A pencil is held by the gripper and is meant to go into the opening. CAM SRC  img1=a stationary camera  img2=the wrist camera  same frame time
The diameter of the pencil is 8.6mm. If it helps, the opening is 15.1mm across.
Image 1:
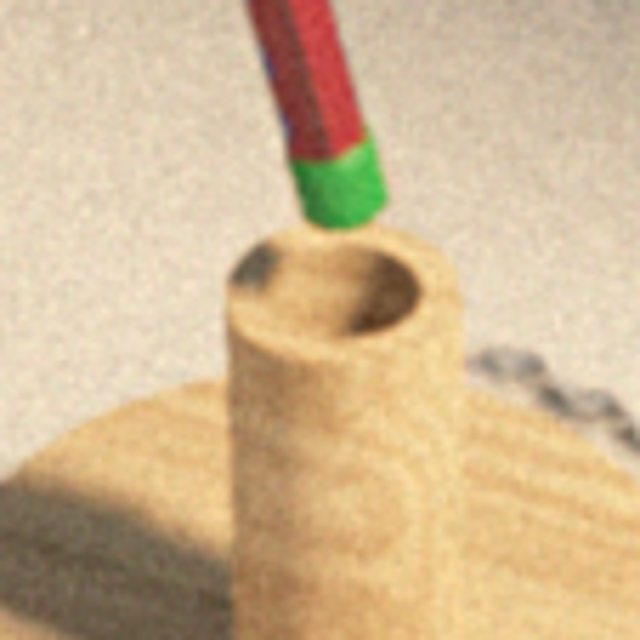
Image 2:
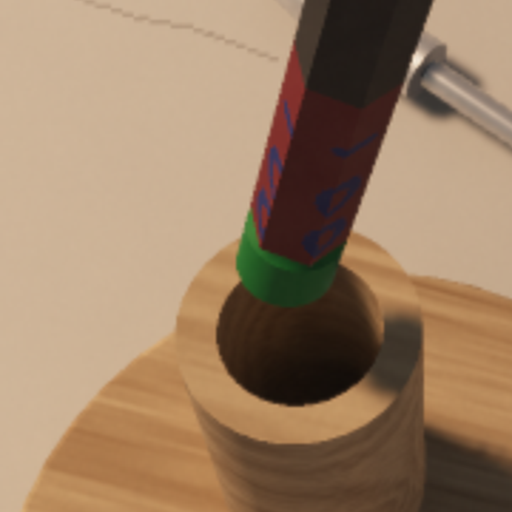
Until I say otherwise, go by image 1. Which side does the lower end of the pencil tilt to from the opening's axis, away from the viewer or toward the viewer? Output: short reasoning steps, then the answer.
If it were straight, the pencil would be seen about 55° from end-on
It's seen about 53° from end-on
Its top leans 55 - 53 = 2° toward the viewer, so its lower end points away from the viewer
=> Away
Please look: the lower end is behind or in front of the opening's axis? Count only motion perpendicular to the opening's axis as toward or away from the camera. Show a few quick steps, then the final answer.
Image 1: lower end at [347, 211], opening at [342, 290]
Image 2: lower end at [284, 269], opening at [300, 330]
Let g be the gap along the axis, d the offset away from image 1's camera, and s the offset to the right in image 1
s ≈ 0.5 mm
In image 1 it looks 7.1 mm out along the axis: 0.81 g + 0.59 d = 7.1
In image 2 it looks 5.6 mm out along the axis: 0.37 g - 0.93 d + 0.04 s = 5.6
Solving: g = 10.2 mm, d = -1.9 mm
=> In front
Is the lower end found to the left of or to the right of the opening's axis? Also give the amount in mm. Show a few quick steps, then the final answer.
Lower end at [347, 211], opening at [342, 290]
Gap along the axis ≈ 10.2 mm
Pushed straight in, it lands at [349, 303]
Its miss has a component of 5.9 px to the right
Scale that way ≈ 10.72 px/mm
Offset = 5.9 / 10.72 = 0.6 mm
=> Right, 0.6 mm
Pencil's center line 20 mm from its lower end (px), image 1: [297, 37]
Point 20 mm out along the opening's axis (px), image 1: [339, 110]
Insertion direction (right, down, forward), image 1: [0.04, 0.89, 0.46]
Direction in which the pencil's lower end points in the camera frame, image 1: [0.25, 0.84, 0.48]
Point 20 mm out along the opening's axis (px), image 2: [285, 243]
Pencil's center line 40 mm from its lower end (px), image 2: [363, 15]
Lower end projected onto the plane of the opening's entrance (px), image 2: [292, 312]
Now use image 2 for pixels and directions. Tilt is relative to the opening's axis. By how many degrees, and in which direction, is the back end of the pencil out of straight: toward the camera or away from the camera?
2°, away from the camera
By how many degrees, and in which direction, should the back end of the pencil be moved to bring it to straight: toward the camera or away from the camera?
2°, toward the camera
